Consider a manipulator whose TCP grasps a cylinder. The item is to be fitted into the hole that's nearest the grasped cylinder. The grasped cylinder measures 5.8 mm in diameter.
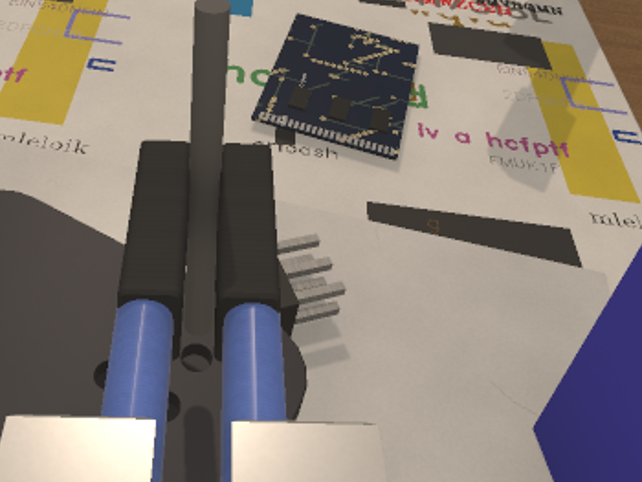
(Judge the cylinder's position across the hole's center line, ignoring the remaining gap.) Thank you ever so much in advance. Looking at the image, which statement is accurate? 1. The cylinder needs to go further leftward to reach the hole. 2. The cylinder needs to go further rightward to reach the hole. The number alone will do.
2
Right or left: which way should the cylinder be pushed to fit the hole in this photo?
It should be pushed to the right.
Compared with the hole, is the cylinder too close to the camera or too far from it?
Too close
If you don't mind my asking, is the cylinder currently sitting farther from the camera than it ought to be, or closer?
closer
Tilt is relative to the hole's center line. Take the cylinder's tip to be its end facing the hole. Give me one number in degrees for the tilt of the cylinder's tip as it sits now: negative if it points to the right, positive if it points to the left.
-4°
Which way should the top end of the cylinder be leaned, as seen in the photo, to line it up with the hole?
Right
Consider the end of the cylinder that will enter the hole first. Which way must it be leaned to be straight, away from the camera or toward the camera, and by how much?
Away from the camera, 5°
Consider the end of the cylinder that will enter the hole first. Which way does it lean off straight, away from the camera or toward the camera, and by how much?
Toward the camera, 5°
